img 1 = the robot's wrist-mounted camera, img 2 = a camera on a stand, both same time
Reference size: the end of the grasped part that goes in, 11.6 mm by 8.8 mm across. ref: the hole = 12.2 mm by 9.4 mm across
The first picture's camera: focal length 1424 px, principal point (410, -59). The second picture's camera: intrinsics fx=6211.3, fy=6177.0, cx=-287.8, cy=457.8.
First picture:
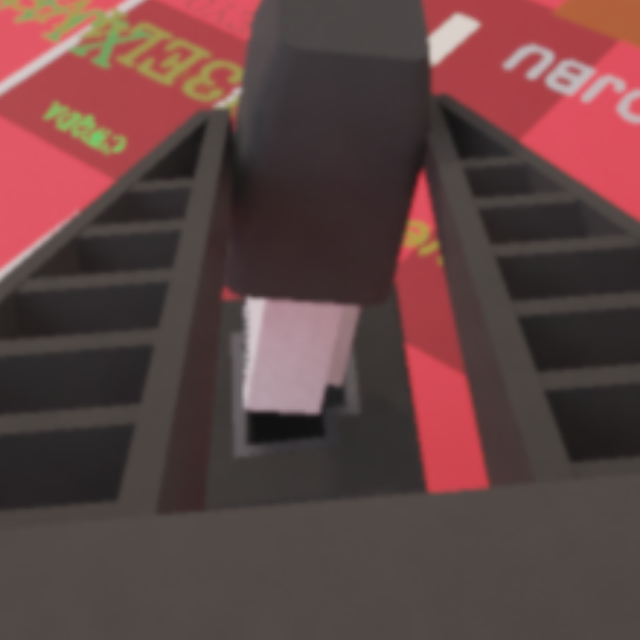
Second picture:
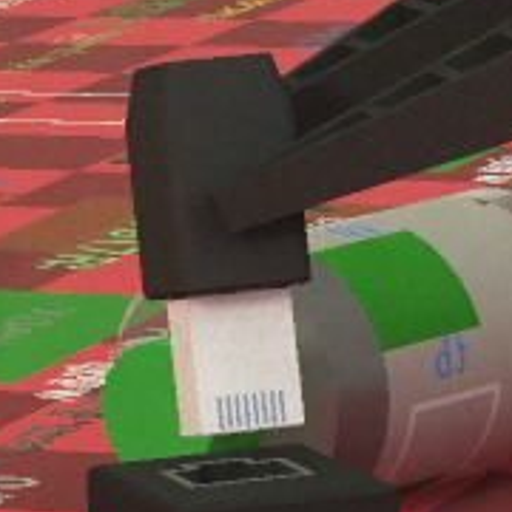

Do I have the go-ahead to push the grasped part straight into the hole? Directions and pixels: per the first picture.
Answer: No. Swing the grasped part's top 12 deg left, pivoting on its tip. Shift the grasped part 1 mm farther from the camera. Then push it straight in.
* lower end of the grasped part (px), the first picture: (280, 362)
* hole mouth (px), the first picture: (283, 387)
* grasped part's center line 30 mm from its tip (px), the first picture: (331, 106)
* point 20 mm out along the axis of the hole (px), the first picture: (269, 233)
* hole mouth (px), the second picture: (237, 473)
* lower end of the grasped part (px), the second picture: (243, 431)
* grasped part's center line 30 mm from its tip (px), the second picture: (212, 152)
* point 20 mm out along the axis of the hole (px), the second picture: (232, 289)
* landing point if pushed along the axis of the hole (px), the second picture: (244, 472)
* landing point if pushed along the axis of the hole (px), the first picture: (283, 394)

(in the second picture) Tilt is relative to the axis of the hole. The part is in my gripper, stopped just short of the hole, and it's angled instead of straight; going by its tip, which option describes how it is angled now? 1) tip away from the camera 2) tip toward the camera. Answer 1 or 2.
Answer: 2

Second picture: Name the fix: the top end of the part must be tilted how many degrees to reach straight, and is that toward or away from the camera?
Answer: 11 degrees toward the camera
